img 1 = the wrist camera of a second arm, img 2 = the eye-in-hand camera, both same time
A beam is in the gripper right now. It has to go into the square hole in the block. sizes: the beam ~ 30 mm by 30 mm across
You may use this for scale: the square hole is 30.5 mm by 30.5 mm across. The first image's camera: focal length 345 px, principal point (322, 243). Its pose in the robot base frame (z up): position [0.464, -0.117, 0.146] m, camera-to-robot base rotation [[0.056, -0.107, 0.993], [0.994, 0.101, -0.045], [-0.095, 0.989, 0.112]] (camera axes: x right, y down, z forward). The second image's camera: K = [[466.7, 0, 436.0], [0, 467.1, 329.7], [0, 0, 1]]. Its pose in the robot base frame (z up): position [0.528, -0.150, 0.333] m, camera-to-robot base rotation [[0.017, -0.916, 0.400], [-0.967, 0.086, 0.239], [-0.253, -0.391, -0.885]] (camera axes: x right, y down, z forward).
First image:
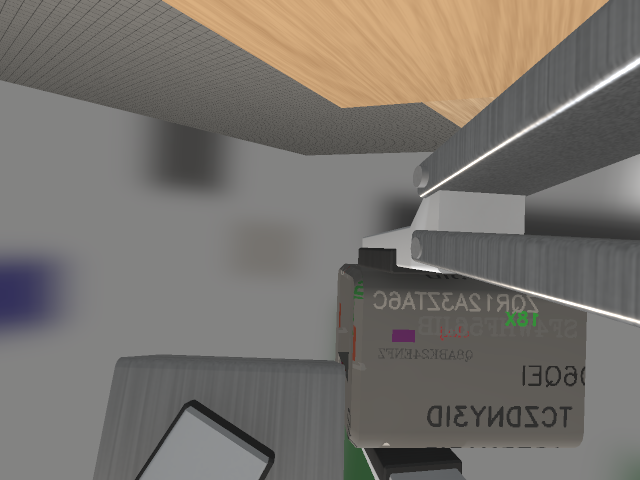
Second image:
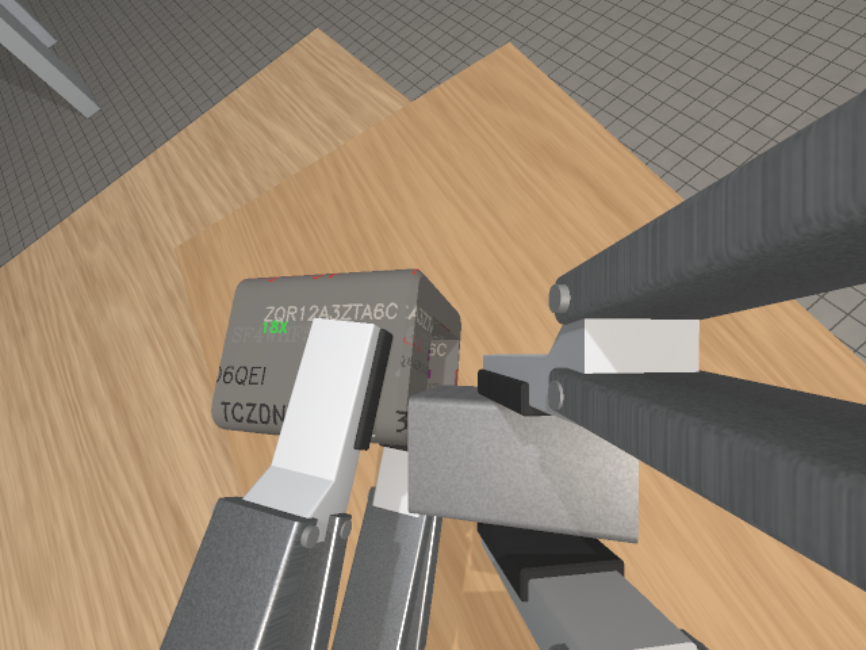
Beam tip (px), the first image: (336, 420)
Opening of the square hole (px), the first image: (343, 321)
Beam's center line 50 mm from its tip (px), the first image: (147, 416)
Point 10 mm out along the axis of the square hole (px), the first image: (314, 320)
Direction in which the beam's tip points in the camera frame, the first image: [1.00, 0.06, 0.06]
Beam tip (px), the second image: (427, 442)
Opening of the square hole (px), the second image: (444, 371)
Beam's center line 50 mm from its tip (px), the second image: (616, 458)
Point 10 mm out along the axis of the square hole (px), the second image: (472, 371)
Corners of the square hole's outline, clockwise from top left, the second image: (433, 315), (459, 339), (453, 420), (424, 410)
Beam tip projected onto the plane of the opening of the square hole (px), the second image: (414, 441)
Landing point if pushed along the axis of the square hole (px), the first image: (351, 420)
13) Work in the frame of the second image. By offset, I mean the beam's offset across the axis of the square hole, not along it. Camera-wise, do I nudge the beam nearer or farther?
farther
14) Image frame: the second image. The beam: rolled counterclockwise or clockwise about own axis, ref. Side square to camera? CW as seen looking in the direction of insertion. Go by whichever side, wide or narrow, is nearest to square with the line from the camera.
Counterclockwise
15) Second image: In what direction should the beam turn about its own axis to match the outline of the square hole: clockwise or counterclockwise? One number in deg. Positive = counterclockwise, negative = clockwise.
-16
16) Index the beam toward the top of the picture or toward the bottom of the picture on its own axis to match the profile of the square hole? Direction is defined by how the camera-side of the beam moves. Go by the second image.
Up
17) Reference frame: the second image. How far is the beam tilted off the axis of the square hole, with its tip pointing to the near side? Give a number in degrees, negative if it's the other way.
+1
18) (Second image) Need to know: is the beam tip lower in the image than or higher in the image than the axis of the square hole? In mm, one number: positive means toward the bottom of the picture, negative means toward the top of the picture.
+22.1
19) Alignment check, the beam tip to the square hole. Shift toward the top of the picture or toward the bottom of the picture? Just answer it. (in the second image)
Up
